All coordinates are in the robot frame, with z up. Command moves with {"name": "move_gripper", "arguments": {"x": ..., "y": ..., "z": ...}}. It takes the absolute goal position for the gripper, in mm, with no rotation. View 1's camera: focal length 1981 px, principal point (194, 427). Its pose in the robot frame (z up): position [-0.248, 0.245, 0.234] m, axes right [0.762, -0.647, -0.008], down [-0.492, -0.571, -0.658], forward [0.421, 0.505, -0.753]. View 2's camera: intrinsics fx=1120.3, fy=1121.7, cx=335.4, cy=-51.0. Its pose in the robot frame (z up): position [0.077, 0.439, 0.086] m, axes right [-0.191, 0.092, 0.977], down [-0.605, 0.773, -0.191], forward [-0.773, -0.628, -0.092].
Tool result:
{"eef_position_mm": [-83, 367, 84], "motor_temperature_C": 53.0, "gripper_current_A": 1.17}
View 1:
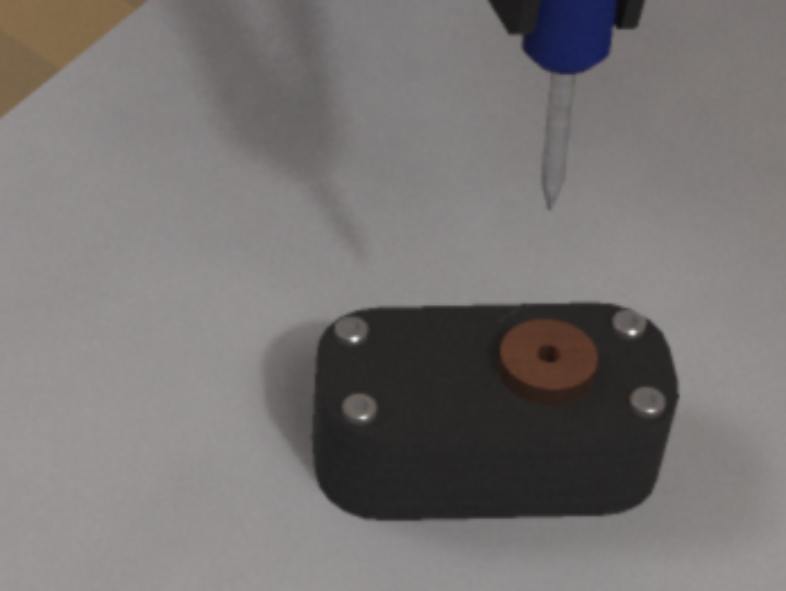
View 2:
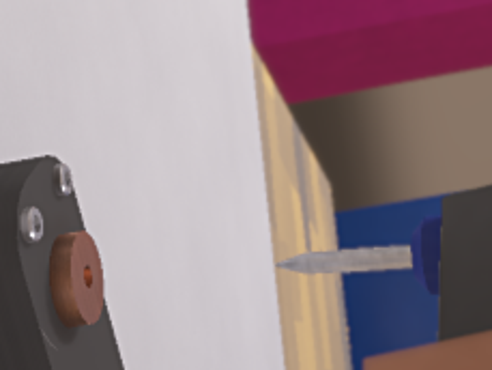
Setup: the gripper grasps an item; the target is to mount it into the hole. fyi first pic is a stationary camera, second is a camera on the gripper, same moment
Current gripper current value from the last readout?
1.17 A

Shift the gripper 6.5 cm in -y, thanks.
{"name": "move_gripper", "arguments": {"x": -83, "y": 302, "z": 84}}
